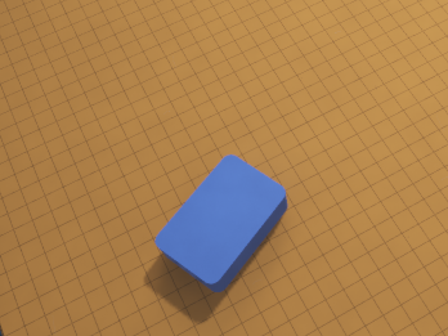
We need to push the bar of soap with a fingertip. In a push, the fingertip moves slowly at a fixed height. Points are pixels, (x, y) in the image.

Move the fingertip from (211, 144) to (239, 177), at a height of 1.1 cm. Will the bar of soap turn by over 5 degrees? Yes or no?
Yes
